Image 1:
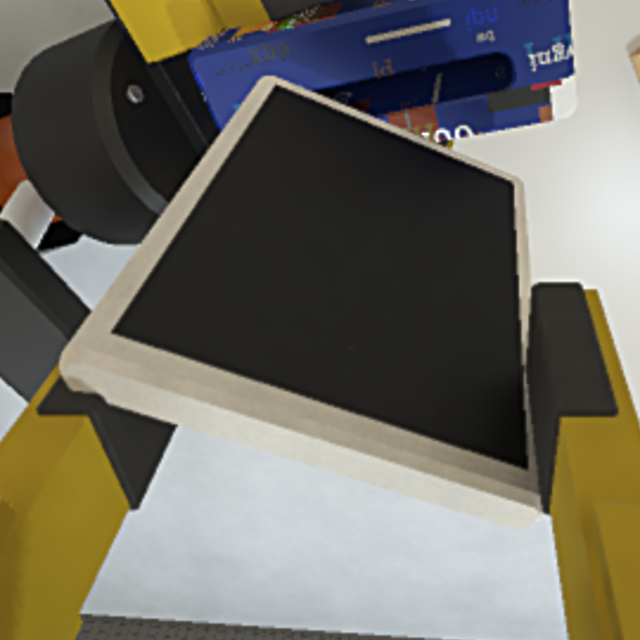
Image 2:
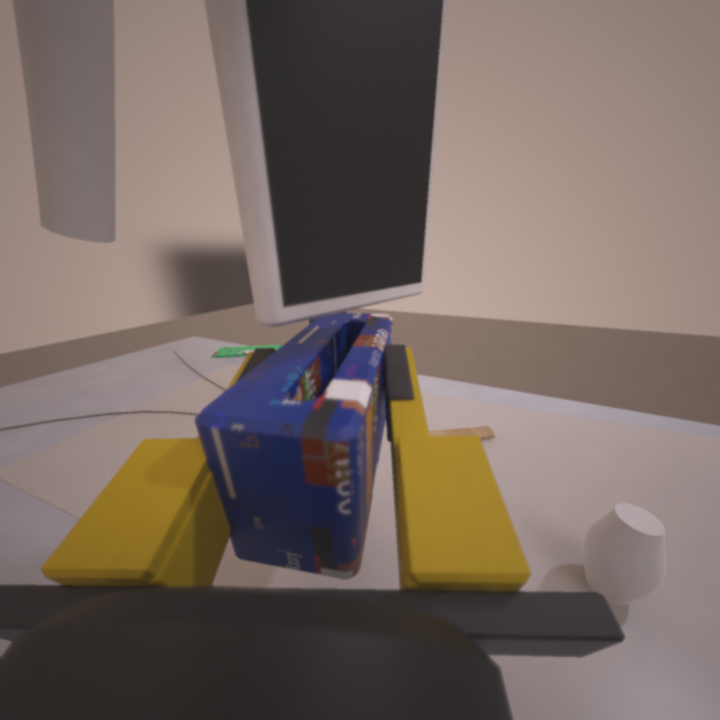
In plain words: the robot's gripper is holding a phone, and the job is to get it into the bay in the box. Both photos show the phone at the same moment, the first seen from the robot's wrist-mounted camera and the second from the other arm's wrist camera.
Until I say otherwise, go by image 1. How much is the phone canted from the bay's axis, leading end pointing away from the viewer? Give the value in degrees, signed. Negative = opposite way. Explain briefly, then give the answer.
Leading end at (394, 141)
50 mm back along its center line: (365, 255)
If it were straight, that would be at (365, 255)
The difference has a component of 0.0 px toward the viewer
At about 4.19 px/mm, that's 0.0 / 4.19 = 0.0 mm
Its tail end leans asin(0.0 / 50) = 0° that way
=> 0
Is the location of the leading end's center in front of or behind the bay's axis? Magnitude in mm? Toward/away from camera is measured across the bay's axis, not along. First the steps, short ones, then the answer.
Image 1: leading end at (394, 141), bay at (376, 97)
Image 2: leading end at (358, 305), bay at (336, 346)
Let g be the gap along the axis, d the offset away from image 1's camera, and s the offset to the right in image 1
s ≈ 7.6 mm
In image 1 it looks 8.3 mm out along the axis: 0.4 g + 0.92 d - 0.05 s = 8.3
In image 2 it looks 13.7 mm out along the axis: 0.94 g - 0.25 d + 0.24 s = 13.7
Solving: g = 13.6 mm, d = 3.5 mm
=> behind, 3.5 mm
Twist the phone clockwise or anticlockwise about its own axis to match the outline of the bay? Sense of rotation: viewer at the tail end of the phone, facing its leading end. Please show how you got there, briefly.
Across its leading end, its midline runs from (264, 88) to (514, 191)
Matched to the bay, that would run from (270, 164) to (529, 116)
So it's rolled about 35° clockwise
=> anticlockwise
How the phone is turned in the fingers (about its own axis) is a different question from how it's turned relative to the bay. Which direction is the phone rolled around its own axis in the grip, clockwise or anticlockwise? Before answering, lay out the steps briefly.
Across its leading end, its midline runs from (264, 88) to (514, 191)
Square in the fingers, that would run from (263, 142) to (530, 140)
So it's rolled about 24° clockwise
=> clockwise
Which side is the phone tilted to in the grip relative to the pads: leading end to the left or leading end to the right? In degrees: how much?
right, 3°
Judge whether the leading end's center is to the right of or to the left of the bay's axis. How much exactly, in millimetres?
right, 7.6 mm
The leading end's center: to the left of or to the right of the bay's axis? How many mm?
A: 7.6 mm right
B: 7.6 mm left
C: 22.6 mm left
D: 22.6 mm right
A
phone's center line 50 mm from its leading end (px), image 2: (355, 121)
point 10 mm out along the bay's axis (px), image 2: (335, 318)
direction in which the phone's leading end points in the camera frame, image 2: [0.00, 0.91, 0.41]
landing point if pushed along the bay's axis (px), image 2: (358, 343)
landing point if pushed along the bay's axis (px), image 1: (399, 119)
